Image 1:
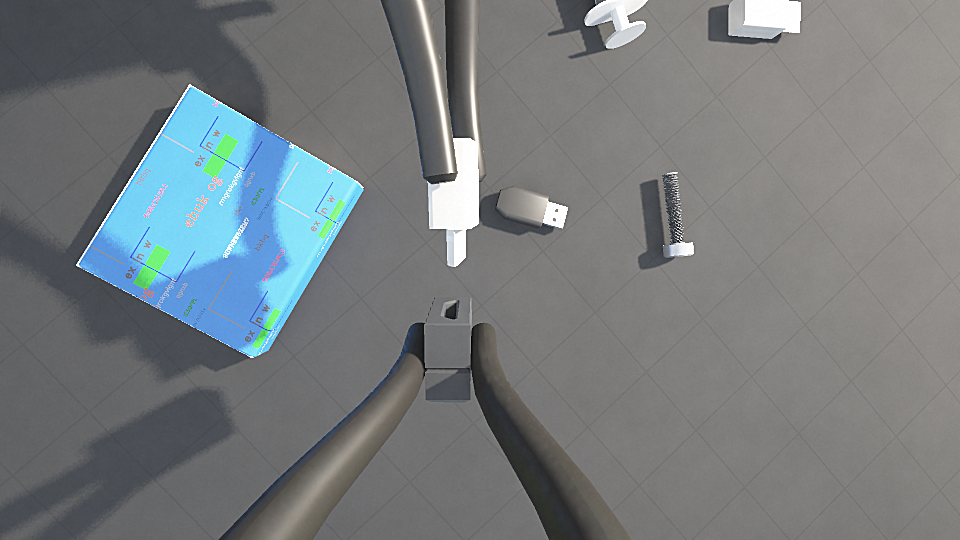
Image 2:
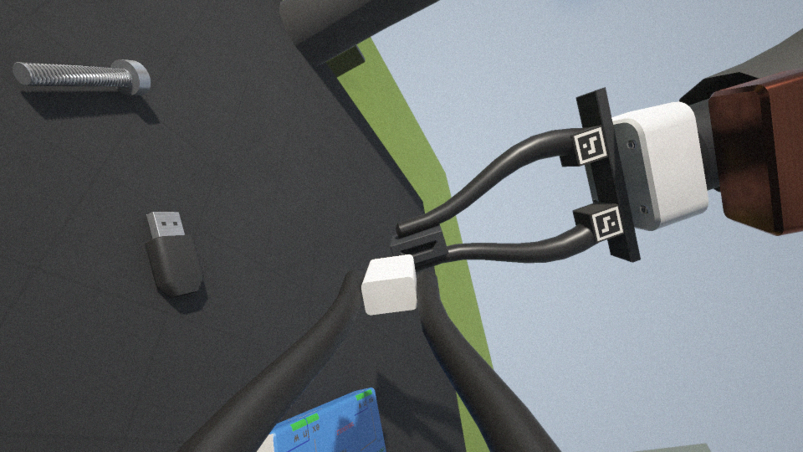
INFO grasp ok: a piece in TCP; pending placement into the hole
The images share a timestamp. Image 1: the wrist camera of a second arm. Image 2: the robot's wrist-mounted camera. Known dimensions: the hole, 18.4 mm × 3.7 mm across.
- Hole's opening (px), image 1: [450, 308]
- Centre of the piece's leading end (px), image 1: [456, 261]
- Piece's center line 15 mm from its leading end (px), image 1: [455, 215]
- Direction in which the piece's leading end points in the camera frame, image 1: [0.01, 0.98, 0.20]
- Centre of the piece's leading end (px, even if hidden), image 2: [394, 262]
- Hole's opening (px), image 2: [419, 249]
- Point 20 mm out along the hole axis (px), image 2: [420, 262]
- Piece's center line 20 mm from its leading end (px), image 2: [392, 277]
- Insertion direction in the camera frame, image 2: [0.04, -0.19, 0.98]
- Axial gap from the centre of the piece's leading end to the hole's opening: 12 mm
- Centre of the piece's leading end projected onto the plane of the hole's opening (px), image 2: [395, 254]
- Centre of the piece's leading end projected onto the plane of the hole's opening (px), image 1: [456, 298]

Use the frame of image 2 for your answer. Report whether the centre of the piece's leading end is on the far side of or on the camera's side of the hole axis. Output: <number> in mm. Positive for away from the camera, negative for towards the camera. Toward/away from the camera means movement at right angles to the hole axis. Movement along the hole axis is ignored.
3

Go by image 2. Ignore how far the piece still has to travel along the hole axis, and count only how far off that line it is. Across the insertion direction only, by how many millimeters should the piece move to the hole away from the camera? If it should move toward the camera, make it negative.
-3 mm

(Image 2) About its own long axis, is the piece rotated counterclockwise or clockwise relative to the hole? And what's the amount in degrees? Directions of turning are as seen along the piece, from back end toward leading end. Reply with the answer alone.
9 deg clockwise

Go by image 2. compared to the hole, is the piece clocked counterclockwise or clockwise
clockwise

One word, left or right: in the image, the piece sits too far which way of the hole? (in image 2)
left

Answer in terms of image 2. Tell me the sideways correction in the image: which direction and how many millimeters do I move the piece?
Right, 12 mm

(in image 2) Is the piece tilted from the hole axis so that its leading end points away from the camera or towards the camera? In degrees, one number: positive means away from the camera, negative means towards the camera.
-1

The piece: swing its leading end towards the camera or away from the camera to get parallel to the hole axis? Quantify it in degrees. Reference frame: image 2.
1 deg away
